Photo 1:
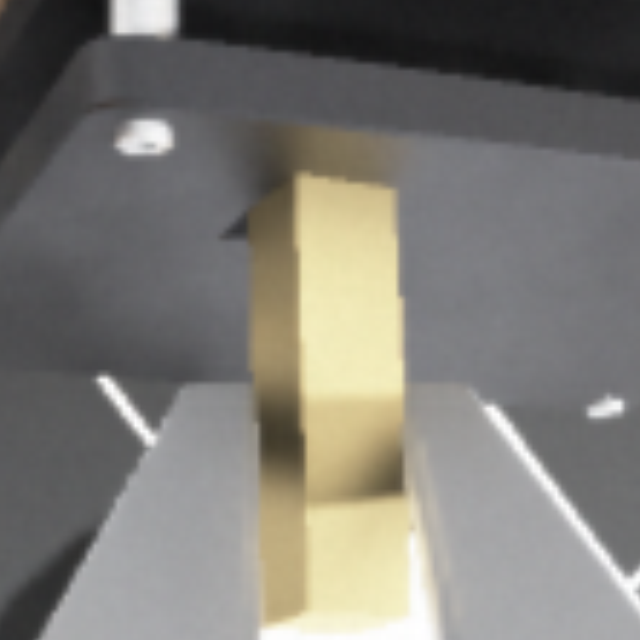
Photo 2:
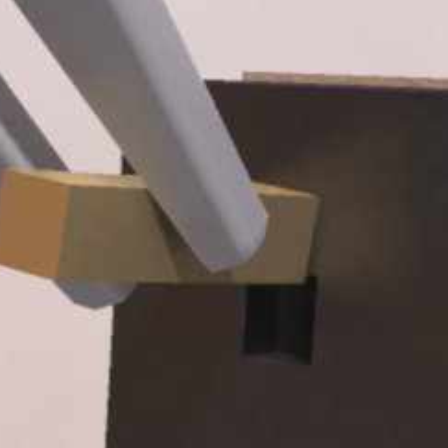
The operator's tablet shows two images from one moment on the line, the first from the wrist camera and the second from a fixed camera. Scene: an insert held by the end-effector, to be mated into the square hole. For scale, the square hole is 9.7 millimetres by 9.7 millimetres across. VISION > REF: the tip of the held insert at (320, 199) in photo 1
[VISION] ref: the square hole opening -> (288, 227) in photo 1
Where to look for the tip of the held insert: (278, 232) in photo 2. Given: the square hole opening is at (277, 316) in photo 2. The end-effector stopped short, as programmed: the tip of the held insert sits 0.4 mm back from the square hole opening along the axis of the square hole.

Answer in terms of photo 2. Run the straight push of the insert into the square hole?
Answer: Not yet. Swing the insert's back end 2° toward the bottom of the picture, pivoting on its tip. Roll it 6° anticlockwise, as seen from its back end. Shift the insert 9 mm toward the bottom of the picture and 1 mm away from the viewer. Then slide it straight in.
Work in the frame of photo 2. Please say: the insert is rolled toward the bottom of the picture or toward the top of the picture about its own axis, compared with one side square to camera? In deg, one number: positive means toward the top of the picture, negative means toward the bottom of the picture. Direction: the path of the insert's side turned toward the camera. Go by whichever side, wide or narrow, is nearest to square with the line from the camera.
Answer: -9
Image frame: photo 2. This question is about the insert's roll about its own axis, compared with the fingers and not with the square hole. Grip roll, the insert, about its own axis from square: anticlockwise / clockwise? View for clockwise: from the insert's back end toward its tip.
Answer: Clockwise
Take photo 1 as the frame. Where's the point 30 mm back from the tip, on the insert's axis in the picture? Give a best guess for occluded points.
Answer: (332, 538)
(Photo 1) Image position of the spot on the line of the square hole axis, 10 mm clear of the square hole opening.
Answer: (290, 333)
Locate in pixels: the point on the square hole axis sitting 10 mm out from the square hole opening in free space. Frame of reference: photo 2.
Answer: (216, 320)
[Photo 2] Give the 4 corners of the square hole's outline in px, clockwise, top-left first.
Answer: (246, 267), (316, 276), (309, 366), (240, 354)
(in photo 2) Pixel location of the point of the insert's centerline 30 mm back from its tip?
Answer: (82, 226)
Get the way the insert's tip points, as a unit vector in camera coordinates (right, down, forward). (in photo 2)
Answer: [0.76, -0.05, 0.65]
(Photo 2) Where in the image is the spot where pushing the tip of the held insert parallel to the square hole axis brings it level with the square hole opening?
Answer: (280, 232)
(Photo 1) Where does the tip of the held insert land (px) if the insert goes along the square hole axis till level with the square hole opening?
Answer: (320, 195)
